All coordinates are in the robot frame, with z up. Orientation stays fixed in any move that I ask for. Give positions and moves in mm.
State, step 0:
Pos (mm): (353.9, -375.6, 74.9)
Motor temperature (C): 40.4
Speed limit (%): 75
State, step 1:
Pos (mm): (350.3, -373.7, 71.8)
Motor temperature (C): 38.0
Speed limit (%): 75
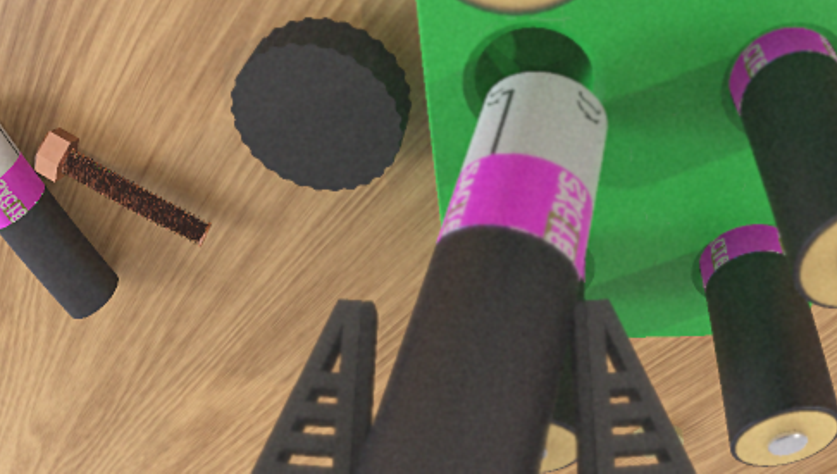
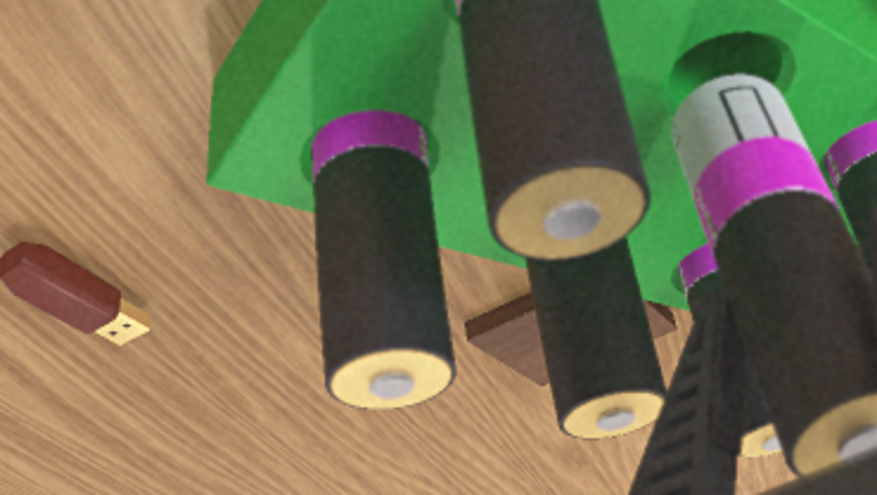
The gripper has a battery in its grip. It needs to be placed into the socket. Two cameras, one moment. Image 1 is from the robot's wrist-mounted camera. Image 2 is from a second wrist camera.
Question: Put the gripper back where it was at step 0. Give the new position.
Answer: (353.9, -375.6, 74.9)
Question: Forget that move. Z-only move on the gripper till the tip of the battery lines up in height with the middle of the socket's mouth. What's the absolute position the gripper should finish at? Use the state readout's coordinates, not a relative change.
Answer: (350.3, -373.7, 63.1)
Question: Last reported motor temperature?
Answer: 38.0 C
